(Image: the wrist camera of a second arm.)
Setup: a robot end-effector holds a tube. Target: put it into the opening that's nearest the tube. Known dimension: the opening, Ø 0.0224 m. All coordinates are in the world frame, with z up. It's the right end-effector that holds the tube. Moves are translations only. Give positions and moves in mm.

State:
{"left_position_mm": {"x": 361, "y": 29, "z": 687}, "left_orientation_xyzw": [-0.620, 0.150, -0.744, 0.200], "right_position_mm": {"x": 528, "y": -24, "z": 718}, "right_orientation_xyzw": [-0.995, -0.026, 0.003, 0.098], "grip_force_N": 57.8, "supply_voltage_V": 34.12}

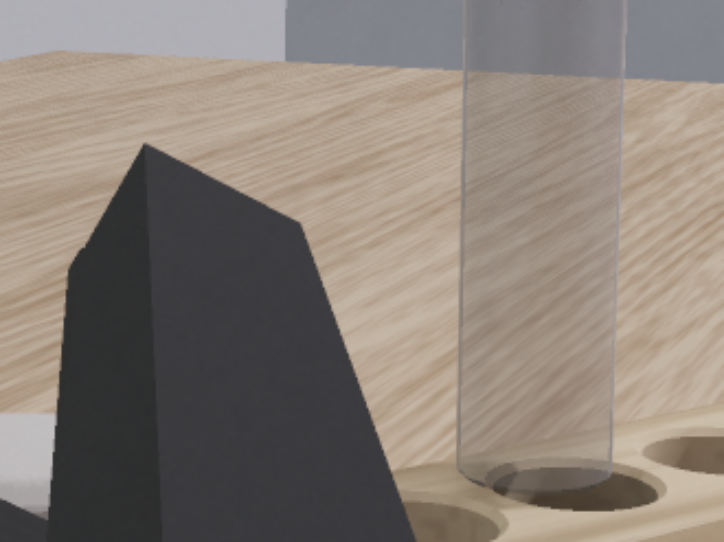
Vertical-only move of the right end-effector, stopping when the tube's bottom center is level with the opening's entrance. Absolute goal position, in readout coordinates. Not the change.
{"x": 528, "y": -24, "z": 717}
